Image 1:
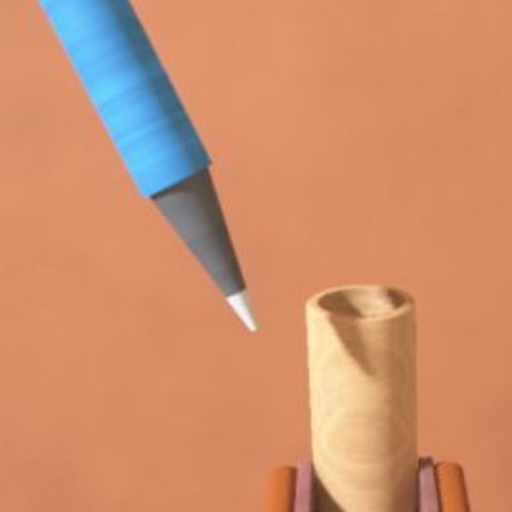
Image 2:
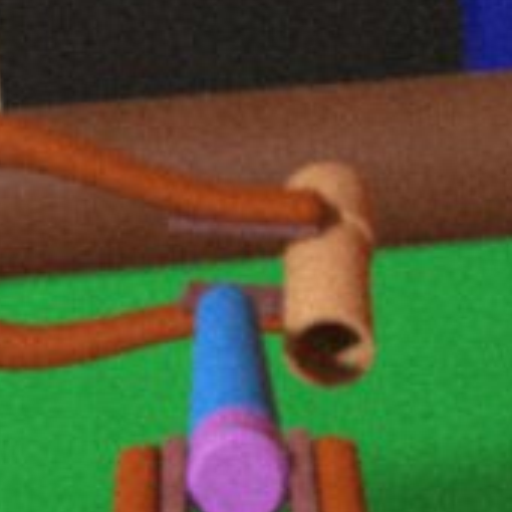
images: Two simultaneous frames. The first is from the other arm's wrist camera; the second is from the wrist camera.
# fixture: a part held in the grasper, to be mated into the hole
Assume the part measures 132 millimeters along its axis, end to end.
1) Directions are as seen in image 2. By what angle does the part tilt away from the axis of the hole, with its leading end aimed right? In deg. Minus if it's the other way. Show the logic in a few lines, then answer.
Leading end at (226, 295)
50 mm back along its center line: (229, 342)
If it were straight, that would be at (210, 467)
The difference has a component of 16.0 px right
At about 6.35 px/mm, that's 16.0 / 6.35 = 2.5 mm
Its tail end leans asin(2.5 / 50) = 3° that way, so its leading end points left
=> -3

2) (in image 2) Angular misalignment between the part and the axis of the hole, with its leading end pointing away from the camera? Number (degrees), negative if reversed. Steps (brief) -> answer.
If it were straight, the part would be seen about 33° from end-on
It's seen about 8° from end-on
Its tail end leans 33 - 8 = 25° closer to the camera, so its leading end points farther from the camera
=> 25

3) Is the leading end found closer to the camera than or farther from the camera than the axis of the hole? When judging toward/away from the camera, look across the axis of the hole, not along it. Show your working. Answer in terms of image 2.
Image 2: leading end at (226, 295), hole at (328, 351)
Image 1: leading end at (255, 329), hole at (360, 301)
Let g be the gap along the axis, d the offset away from image 2's camera, and s the offset to the right in image 2
s ≈ -20.0 mm
In image 2 it looks -10.6 mm out along the axis: 0.57 g + 0.82 d + 0.05 s = -10.6
In image 1 it looks -3.6 mm out along the axis: 0.95 g - 0.03 d + 0.31 s = -3.6
Solving: g = 2.3 mm, d = -13.3 mm
=> Closer
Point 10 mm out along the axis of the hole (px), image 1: (359, 241)
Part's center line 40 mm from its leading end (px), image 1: (122, 73)
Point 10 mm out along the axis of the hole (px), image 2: (329, 382)
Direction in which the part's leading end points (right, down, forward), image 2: [-0.02, -0.01, 1.00]
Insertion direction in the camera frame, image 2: [0.04, -0.42, 0.90]
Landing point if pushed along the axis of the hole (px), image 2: (226, 288)
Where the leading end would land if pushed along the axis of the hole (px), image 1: (256, 345)

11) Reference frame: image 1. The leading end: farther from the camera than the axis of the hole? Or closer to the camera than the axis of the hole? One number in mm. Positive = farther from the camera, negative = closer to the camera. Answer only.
-17.8

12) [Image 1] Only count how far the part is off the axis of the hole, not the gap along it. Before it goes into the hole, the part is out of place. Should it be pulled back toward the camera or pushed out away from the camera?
Pushed out
